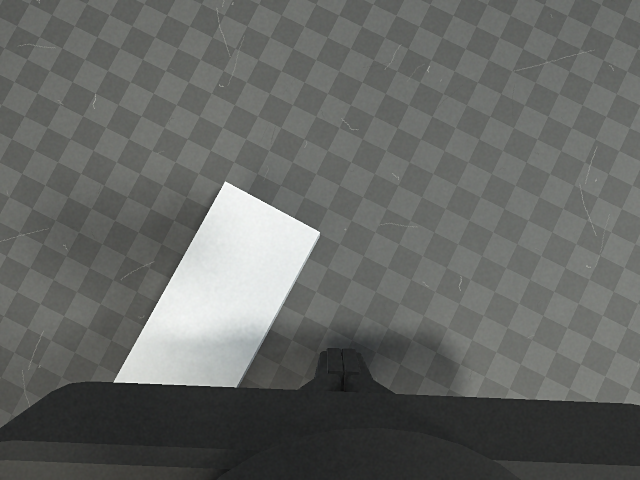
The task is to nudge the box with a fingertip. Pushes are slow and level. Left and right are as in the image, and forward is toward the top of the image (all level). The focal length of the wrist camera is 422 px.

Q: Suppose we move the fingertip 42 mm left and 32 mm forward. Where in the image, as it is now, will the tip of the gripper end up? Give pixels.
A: (232, 297)

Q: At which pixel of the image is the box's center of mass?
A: (213, 324)

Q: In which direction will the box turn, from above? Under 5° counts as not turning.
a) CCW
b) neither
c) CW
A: a

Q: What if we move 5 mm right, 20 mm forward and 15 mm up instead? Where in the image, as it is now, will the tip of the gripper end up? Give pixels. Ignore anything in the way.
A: (354, 334)

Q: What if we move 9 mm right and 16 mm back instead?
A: (363, 423)
